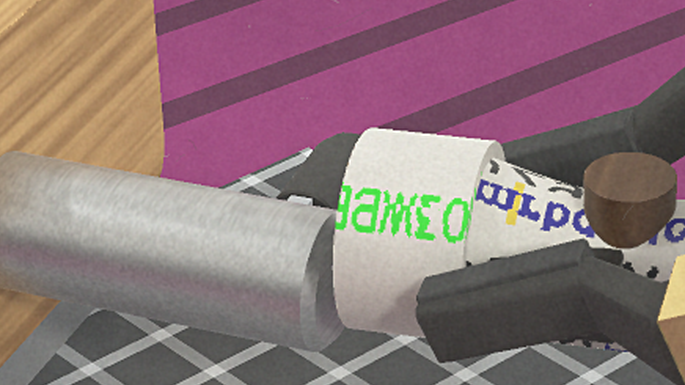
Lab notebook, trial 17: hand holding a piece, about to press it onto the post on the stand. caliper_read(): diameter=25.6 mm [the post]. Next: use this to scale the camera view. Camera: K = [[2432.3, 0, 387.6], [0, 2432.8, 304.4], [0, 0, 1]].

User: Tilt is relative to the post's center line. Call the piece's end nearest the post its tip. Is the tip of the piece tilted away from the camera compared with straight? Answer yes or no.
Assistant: no
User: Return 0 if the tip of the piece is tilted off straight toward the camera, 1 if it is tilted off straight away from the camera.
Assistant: 0
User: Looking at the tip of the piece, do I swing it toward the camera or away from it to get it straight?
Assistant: Away
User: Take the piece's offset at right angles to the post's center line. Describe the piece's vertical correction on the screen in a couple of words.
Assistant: Move it down
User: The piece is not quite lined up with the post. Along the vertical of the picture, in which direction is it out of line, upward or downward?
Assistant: Upward
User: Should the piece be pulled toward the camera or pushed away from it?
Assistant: pushed
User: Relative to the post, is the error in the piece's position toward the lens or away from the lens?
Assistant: Toward the lens
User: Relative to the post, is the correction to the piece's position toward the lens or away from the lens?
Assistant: Away from the lens
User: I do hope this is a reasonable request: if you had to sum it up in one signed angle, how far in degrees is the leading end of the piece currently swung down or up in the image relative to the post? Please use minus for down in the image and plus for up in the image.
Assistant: -4°
